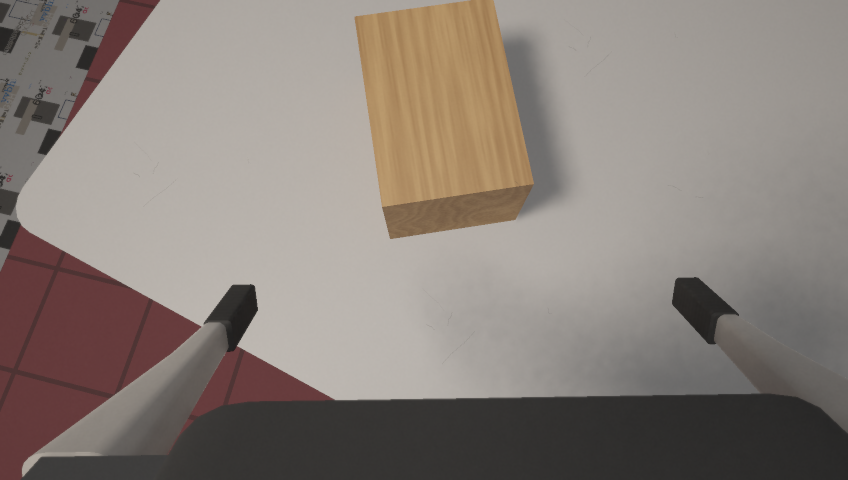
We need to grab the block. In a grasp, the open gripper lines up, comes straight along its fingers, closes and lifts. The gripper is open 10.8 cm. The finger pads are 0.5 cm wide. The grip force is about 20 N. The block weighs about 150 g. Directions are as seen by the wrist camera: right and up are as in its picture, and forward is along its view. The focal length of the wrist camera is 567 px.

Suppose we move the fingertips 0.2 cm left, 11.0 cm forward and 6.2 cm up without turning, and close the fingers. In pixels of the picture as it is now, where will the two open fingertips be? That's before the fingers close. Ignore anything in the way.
[325, 136] and [562, 132]

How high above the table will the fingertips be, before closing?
2.1 cm

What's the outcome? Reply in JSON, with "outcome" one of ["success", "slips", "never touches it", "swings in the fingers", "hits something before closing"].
{"outcome": "success"}

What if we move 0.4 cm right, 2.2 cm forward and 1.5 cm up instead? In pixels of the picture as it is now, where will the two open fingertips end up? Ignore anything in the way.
[292, 240] and [653, 234]

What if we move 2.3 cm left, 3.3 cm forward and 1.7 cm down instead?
[216, 341] and [555, 335]

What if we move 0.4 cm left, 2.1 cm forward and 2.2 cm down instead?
[265, 365] and [629, 360]

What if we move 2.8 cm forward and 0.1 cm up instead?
[283, 285] and [633, 279]

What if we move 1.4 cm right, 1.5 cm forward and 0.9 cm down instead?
[320, 324] and [697, 318]

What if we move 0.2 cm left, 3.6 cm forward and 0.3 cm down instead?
[283, 295] and [617, 290]

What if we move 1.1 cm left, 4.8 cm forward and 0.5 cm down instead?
[267, 297] and [580, 292]
